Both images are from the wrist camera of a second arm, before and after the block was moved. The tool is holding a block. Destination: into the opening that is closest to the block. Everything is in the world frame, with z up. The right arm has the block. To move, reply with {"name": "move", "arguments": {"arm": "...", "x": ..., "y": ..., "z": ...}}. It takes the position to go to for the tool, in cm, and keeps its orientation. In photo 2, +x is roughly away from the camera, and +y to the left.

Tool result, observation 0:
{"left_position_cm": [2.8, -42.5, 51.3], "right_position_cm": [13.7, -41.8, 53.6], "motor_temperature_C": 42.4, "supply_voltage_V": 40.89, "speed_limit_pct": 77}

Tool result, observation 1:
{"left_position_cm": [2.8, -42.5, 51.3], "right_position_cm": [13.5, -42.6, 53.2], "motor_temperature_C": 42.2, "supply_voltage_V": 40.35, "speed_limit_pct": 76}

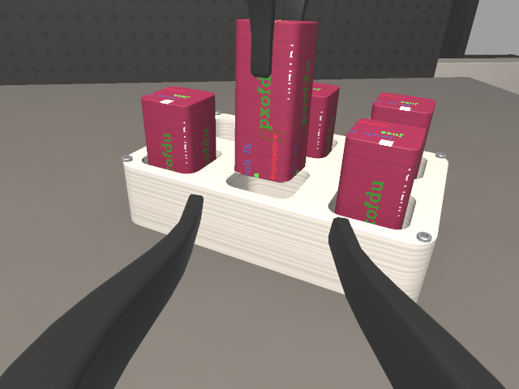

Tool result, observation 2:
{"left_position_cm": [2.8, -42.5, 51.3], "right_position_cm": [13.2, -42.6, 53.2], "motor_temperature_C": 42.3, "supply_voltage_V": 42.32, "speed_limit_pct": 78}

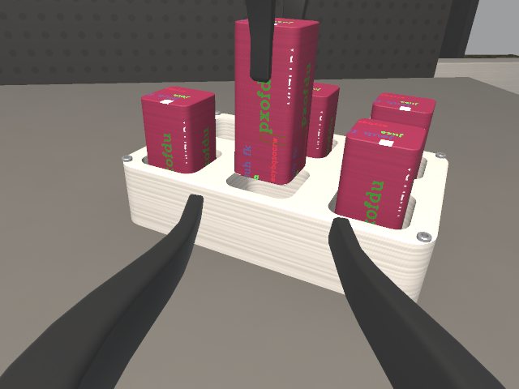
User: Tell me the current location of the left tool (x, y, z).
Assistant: [2.8, -42.5, 51.3]
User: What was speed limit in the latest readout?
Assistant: 78%
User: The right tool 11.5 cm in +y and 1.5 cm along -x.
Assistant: {"name": "move", "arguments": {"arm": "right", "x": 11.7, "y": -31.1, "z": 53.2}}
